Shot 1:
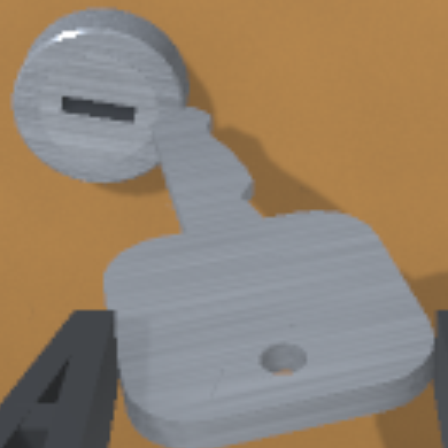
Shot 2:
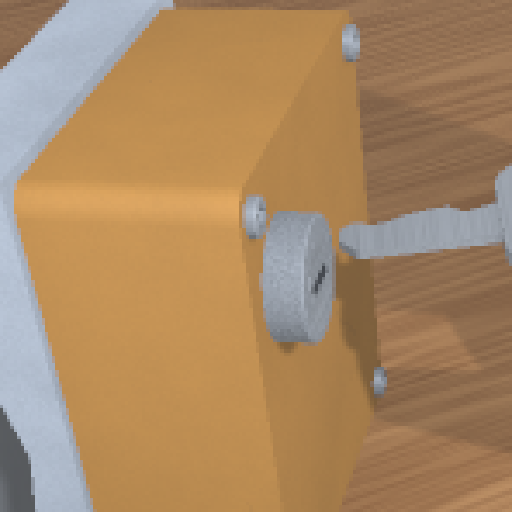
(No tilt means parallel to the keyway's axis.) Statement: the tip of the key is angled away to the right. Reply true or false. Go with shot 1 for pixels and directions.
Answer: false
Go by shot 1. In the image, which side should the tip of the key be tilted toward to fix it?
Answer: Right
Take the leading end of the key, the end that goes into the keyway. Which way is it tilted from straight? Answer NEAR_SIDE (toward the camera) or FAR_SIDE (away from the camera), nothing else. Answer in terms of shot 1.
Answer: FAR_SIDE
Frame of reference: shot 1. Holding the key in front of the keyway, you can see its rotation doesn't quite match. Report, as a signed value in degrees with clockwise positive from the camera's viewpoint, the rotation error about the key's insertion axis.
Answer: -13 degrees
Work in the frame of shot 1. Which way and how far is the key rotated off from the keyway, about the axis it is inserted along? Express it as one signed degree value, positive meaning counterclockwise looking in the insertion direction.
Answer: +13°
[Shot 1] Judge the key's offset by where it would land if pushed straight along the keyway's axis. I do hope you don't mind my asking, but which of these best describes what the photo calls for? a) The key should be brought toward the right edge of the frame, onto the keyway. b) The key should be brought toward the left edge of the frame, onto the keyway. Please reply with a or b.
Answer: b
